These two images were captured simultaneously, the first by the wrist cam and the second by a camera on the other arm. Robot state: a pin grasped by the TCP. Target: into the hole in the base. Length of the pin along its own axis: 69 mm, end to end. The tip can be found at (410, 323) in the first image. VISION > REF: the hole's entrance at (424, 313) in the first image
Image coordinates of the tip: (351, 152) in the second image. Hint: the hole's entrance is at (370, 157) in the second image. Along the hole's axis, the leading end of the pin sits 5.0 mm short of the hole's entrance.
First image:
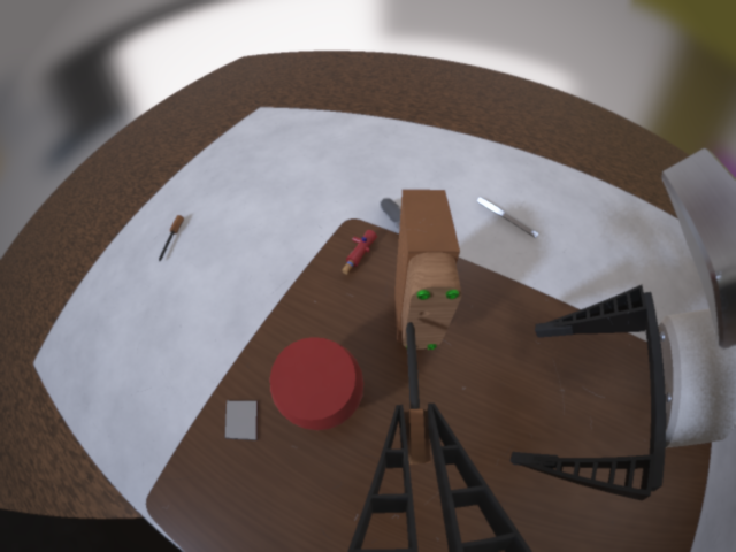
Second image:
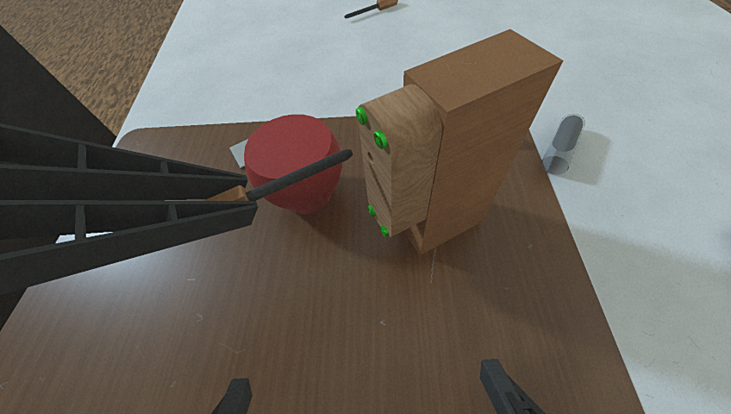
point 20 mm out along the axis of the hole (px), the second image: (325, 178)
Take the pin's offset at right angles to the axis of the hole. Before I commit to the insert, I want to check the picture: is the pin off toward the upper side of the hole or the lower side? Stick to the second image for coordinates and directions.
It's off toward the upper side in the picture.
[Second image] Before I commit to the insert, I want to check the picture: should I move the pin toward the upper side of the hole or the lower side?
Move it toward the lower side in the picture.
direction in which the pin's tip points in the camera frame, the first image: [-0.01, -0.82, 0.57]
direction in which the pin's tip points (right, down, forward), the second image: [0.88, -0.43, 0.19]
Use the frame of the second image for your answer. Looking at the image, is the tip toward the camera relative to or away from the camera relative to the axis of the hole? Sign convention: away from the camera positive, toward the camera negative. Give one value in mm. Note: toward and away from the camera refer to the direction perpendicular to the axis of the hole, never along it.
5.6
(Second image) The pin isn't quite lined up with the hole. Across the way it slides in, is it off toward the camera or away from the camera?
away
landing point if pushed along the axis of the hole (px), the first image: (409, 314)
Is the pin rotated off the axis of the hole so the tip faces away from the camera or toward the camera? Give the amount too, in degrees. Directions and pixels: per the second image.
0.0°
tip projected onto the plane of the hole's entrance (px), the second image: (362, 147)
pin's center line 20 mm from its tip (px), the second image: (307, 171)
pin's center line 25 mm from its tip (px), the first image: (412, 370)
